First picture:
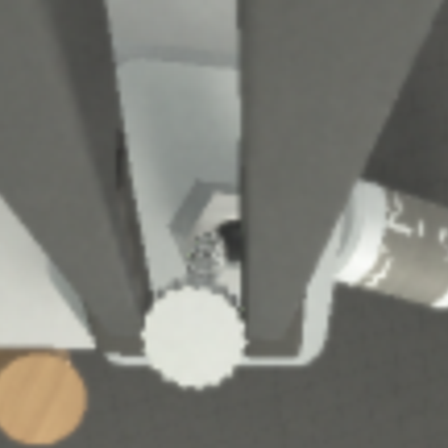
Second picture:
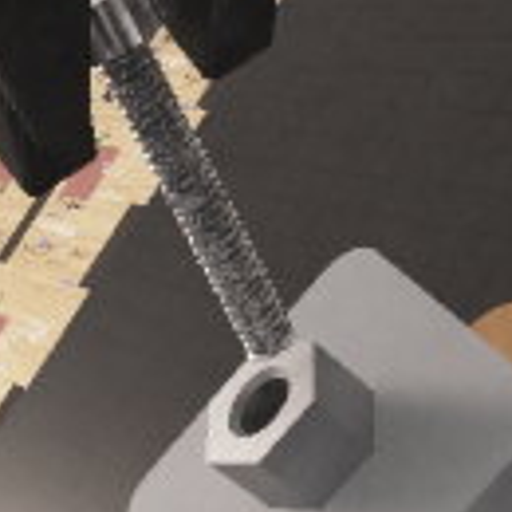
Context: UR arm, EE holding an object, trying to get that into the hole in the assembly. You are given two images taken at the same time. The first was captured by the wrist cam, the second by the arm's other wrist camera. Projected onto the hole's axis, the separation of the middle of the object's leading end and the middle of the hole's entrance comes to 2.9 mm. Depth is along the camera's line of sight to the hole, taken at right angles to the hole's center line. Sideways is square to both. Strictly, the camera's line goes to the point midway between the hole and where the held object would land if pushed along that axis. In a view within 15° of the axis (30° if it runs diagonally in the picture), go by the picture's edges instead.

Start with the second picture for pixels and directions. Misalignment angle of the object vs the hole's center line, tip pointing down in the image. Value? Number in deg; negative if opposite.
21
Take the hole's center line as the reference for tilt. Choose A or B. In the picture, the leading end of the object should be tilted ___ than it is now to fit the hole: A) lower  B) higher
B
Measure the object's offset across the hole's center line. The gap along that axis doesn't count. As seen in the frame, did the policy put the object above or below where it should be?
Above
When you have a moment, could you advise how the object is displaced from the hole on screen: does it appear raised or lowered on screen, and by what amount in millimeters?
Raised, 5.7 mm
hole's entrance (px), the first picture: (234, 242)
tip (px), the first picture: (208, 250)
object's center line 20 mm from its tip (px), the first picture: (202, 287)
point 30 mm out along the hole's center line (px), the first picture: (299, 289)
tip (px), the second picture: (273, 345)
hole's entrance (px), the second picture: (259, 401)
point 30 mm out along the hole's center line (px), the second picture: (59, 244)
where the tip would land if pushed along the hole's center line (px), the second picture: (290, 359)
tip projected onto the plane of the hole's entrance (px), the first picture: (203, 246)
